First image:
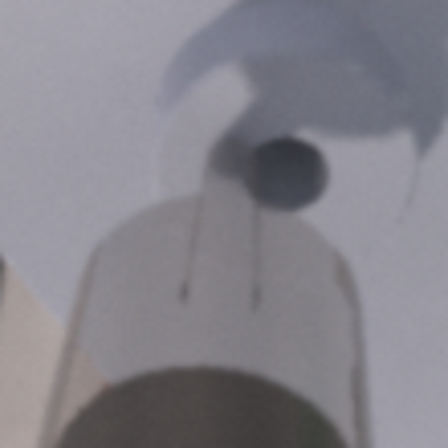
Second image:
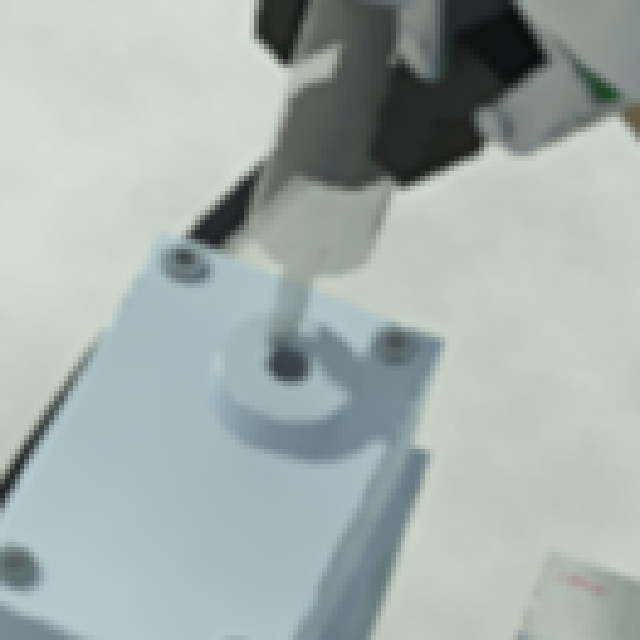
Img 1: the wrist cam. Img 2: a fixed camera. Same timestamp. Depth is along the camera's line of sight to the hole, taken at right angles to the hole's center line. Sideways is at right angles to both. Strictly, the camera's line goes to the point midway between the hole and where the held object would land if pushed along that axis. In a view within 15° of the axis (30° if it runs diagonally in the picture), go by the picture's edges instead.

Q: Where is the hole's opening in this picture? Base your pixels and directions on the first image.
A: (286, 175)

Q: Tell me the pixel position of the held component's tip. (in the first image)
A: (231, 162)

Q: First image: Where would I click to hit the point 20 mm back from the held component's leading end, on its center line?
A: (218, 315)

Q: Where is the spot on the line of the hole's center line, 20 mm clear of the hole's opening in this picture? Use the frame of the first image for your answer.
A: (300, 356)

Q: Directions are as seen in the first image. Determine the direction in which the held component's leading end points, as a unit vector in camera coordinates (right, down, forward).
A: [0.03, -0.60, 0.80]

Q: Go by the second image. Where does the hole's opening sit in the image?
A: (289, 365)

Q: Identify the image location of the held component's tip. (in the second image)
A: (278, 341)

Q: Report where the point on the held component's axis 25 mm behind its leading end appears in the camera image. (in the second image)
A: (318, 210)

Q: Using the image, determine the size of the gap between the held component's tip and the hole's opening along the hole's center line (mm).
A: 0

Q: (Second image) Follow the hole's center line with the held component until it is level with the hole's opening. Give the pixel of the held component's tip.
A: (278, 343)

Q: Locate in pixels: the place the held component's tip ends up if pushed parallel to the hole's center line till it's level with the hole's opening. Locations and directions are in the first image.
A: (231, 160)

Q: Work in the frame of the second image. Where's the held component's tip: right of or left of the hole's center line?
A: left

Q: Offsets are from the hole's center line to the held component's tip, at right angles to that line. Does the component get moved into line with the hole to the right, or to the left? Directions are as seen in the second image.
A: right

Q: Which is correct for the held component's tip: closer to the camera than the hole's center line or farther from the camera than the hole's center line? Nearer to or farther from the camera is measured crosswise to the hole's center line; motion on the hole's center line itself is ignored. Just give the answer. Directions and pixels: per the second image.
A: farther

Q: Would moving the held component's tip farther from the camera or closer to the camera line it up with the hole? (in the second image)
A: closer

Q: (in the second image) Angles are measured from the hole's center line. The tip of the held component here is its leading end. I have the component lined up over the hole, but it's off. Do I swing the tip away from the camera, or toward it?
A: Away from the camera.

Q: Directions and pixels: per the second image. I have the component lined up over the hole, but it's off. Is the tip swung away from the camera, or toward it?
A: Toward the camera.

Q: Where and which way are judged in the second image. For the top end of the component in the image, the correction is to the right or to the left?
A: left

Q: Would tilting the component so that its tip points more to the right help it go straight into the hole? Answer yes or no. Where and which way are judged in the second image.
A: yes

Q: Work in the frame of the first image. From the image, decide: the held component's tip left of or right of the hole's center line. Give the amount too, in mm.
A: 4 mm left

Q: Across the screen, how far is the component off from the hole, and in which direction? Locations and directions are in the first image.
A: 4 mm to the left
